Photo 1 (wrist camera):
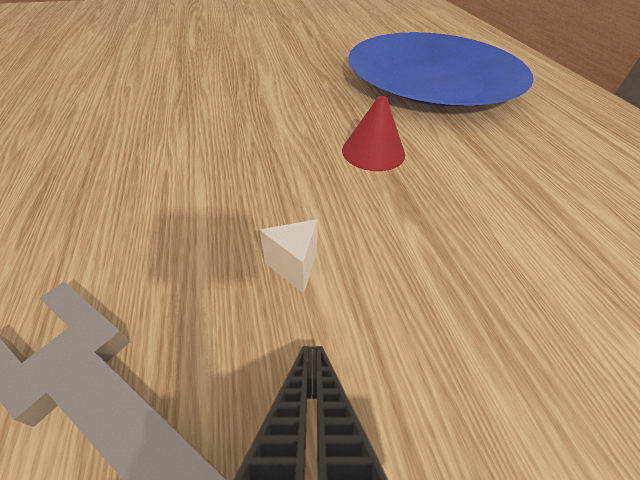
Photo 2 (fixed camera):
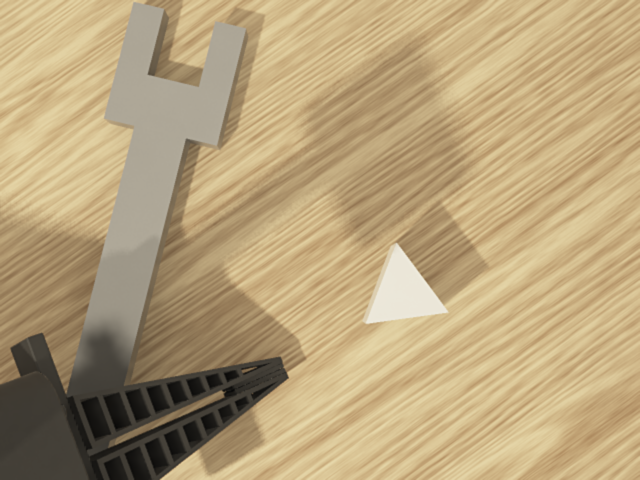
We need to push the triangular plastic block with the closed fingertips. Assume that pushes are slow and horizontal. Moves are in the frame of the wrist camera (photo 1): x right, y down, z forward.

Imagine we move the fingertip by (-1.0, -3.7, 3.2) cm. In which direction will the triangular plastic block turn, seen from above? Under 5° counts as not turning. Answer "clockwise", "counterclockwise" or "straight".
counterclockwise

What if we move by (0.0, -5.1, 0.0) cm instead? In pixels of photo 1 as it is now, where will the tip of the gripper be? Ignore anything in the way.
(312, 246)

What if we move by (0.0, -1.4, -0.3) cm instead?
(312, 327)
